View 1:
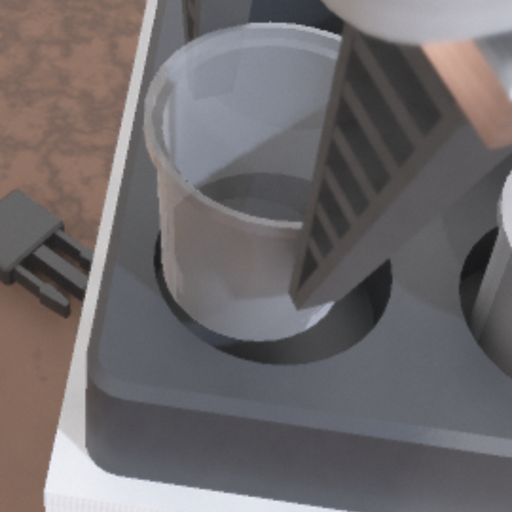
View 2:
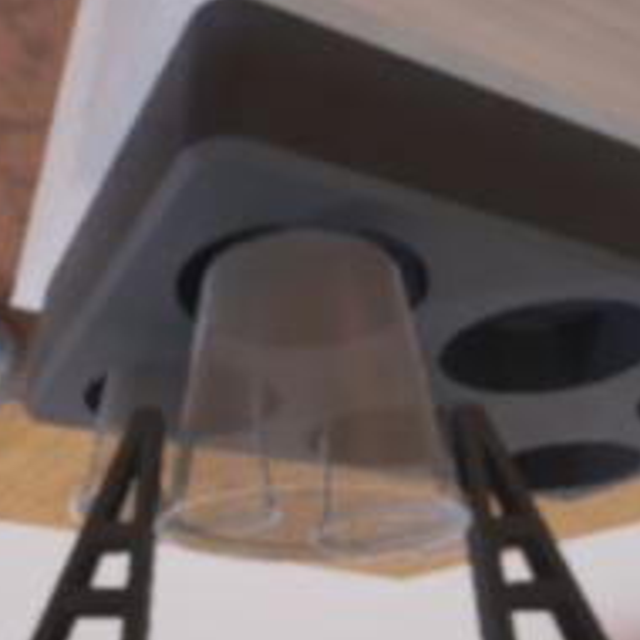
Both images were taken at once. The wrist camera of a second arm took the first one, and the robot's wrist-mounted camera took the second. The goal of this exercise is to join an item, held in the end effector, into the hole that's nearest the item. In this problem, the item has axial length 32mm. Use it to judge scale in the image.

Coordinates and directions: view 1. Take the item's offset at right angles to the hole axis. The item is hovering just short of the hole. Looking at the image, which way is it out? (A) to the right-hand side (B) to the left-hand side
B
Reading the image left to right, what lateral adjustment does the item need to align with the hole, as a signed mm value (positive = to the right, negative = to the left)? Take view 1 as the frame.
+3.1 mm
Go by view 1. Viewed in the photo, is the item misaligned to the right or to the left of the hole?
Left
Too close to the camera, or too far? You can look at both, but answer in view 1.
Too close.
